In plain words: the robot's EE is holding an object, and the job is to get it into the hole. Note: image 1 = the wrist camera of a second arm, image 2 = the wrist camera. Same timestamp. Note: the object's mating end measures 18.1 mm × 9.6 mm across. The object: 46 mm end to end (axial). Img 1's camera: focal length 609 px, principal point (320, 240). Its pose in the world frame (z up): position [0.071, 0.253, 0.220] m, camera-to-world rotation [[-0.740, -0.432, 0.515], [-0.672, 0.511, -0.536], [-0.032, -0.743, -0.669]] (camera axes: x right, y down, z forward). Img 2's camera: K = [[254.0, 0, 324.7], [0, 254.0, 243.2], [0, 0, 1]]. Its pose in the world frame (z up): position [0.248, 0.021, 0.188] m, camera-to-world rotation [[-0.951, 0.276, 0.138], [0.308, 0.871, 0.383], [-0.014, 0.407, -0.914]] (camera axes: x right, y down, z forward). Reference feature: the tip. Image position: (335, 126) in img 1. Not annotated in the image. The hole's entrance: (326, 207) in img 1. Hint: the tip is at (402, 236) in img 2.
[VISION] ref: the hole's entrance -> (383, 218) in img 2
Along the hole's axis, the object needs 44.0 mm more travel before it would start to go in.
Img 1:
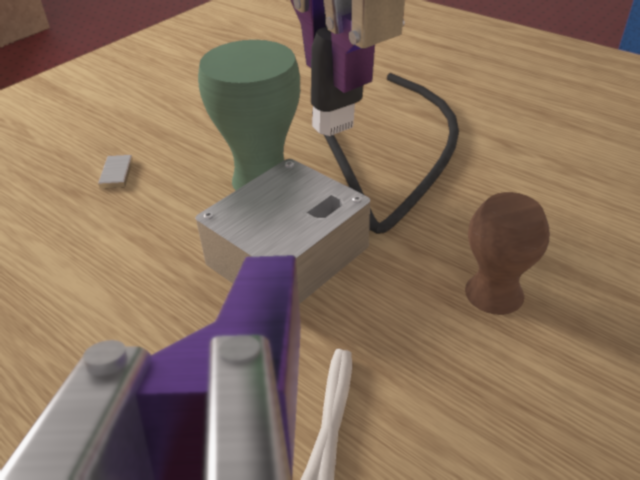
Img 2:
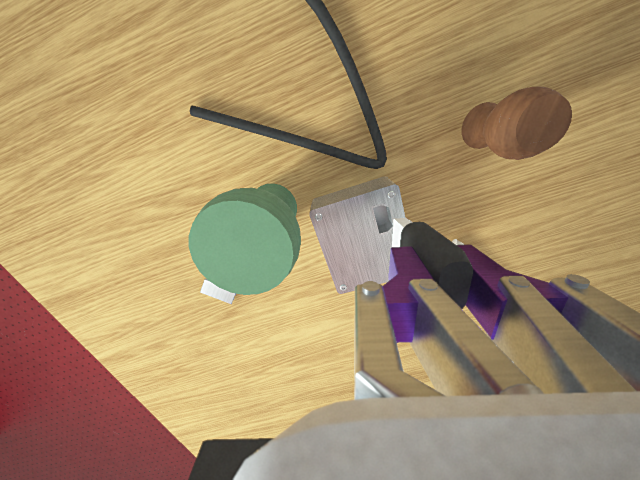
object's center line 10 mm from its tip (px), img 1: (336, 107)
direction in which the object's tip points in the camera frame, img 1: [-0.03, 0.70, 0.72]
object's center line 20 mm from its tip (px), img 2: (419, 253)
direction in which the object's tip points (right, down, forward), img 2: [-0.07, -0.39, 0.92]
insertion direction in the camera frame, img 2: [0.01, -0.41, 0.91]
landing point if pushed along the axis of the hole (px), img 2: (384, 209)
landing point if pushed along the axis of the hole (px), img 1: (336, 203)
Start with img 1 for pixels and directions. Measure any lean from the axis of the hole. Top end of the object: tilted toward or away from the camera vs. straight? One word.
toward
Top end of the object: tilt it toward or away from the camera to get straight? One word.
away
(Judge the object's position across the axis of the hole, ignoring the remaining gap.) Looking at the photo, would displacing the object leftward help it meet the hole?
Yes
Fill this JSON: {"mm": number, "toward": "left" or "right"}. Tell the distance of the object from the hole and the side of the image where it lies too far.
{"mm": 5.1, "toward": "right"}
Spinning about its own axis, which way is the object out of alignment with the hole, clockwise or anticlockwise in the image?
It's out clockwise.
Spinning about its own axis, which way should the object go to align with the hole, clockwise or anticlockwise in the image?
It should go anticlockwise.
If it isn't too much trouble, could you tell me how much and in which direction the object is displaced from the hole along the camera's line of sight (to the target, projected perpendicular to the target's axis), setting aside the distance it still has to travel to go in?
3.3 mm away from the camera
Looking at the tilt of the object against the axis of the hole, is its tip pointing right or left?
left
